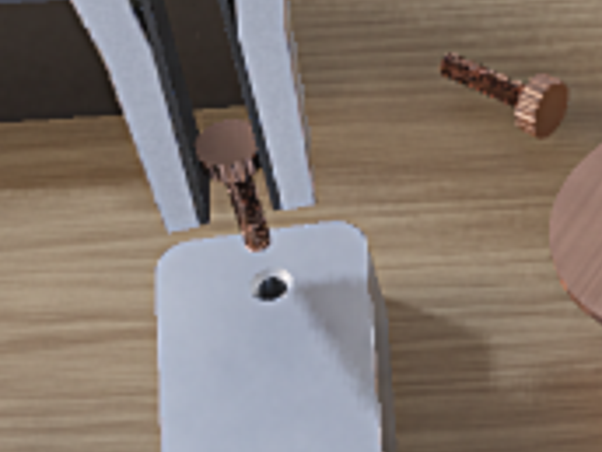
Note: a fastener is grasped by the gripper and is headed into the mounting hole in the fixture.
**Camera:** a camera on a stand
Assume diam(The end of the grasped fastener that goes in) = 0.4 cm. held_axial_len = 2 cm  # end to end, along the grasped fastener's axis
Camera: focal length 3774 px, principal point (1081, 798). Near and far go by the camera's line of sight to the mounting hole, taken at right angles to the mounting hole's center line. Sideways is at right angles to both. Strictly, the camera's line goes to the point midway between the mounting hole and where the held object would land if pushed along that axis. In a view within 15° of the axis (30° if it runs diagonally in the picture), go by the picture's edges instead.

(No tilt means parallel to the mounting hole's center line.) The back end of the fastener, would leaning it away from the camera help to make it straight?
No
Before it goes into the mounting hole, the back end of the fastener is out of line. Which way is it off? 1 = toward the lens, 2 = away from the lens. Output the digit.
2
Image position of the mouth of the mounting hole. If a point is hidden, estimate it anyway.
(270, 284)
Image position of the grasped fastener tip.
(258, 242)
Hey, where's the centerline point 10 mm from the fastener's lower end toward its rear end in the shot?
(243, 192)
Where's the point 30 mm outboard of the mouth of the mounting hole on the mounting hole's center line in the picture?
(225, 145)
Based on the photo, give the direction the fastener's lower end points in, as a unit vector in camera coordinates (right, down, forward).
[0.05, 0.59, 0.80]
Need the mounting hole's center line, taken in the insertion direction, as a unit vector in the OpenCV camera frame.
[0.03, 0.53, 0.85]
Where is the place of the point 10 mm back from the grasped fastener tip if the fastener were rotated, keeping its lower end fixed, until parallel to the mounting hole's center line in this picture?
(243, 197)
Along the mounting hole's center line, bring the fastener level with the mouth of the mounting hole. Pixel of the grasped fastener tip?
(269, 276)
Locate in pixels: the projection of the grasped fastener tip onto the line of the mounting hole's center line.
(260, 251)
